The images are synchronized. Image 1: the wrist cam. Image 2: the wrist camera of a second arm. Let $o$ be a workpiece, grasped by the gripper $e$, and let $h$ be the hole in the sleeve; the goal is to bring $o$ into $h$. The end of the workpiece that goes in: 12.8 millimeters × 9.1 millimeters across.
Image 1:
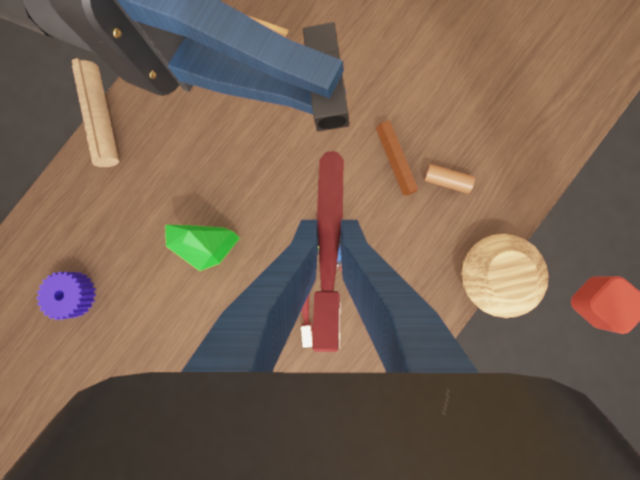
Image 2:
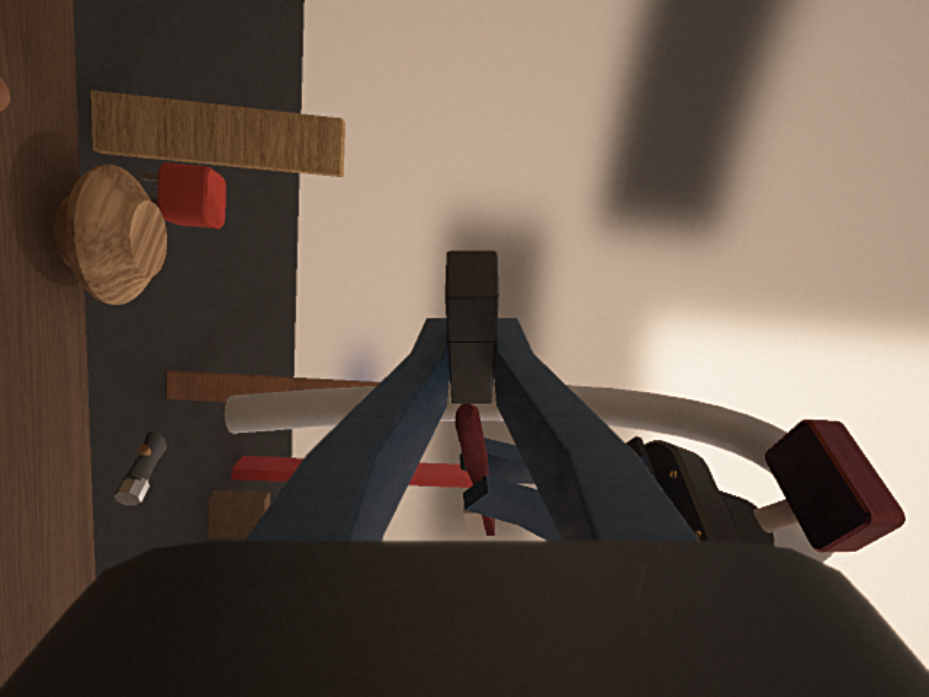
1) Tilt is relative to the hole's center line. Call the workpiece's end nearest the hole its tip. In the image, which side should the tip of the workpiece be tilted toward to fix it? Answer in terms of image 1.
Left
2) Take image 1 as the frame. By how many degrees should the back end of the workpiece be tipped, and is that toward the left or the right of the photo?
8.0°, toward the right.
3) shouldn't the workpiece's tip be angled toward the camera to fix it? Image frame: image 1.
yes
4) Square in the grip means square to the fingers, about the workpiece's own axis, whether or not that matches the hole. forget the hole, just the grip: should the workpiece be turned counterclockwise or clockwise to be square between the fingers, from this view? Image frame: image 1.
clockwise
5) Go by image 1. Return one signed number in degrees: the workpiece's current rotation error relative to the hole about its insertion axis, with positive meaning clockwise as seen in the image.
-3.5
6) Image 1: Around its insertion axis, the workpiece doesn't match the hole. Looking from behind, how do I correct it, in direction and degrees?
Clockwise by 3.5°
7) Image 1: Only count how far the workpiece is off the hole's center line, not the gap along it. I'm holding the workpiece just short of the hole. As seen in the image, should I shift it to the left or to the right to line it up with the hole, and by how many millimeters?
To the right, 2.4 mm
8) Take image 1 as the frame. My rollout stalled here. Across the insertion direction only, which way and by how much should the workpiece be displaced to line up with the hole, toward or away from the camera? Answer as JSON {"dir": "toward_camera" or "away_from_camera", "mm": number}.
{"dir": "toward_camera", "mm": 2.5}
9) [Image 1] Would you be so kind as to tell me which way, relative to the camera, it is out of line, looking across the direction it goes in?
Away from the camera
